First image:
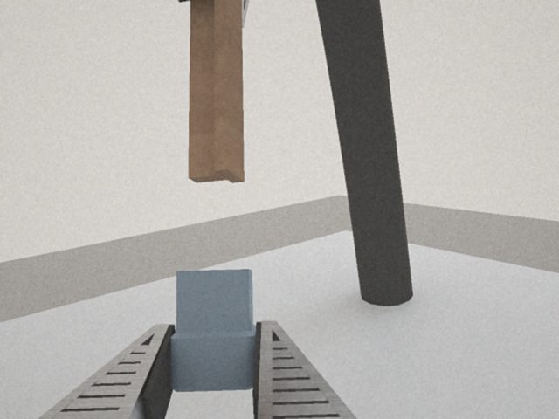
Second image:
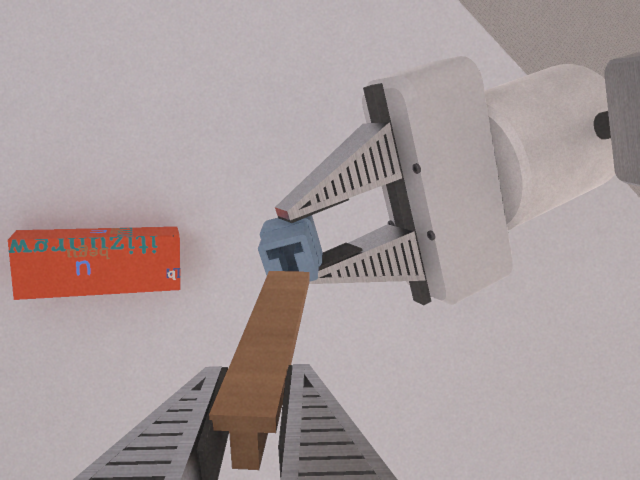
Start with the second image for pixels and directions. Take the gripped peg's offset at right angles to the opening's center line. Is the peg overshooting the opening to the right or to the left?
right
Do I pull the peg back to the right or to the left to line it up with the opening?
left
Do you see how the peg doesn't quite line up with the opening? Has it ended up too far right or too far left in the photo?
It's ended up too far right.
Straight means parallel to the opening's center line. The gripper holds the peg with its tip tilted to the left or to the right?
The tip is tilted to the right.
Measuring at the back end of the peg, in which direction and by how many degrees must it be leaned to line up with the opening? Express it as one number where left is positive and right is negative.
-3°
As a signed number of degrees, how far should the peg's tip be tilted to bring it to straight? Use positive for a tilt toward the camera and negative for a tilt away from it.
-2°
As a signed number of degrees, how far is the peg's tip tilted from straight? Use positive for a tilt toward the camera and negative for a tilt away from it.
+2°
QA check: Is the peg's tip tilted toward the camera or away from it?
The tip is tilted 2° toward the camera.
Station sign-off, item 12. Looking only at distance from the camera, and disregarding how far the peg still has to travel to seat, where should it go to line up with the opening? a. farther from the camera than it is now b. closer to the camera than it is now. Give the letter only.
a
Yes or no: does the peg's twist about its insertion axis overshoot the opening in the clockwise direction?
Yes
